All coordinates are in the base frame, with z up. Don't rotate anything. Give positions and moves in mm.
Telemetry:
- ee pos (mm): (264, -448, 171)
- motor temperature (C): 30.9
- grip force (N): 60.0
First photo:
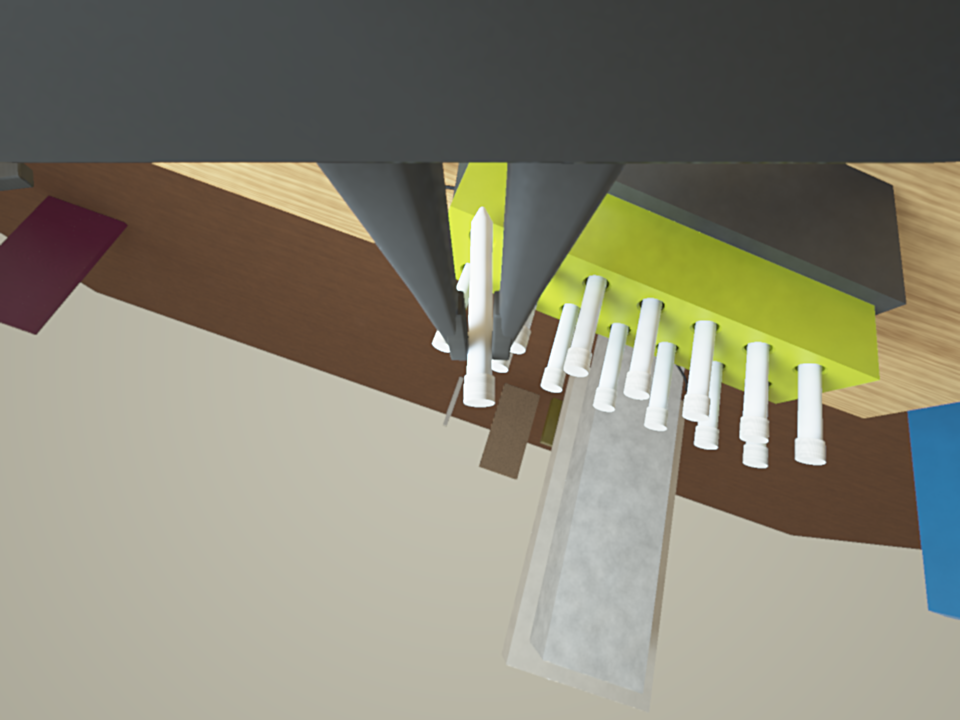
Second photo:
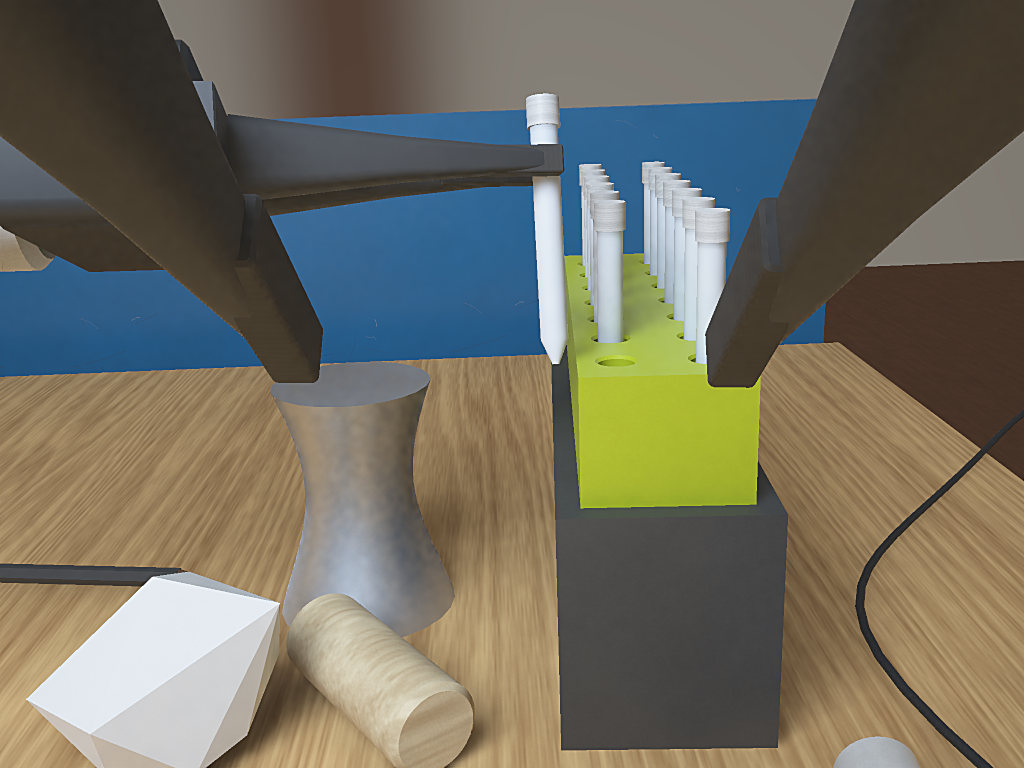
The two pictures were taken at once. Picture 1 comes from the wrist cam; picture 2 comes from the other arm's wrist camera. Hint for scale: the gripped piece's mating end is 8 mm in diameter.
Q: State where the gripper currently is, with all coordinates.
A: (264, -448, 171)

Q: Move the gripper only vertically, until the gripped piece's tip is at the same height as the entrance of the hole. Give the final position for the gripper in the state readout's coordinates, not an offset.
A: (264, -448, 171)
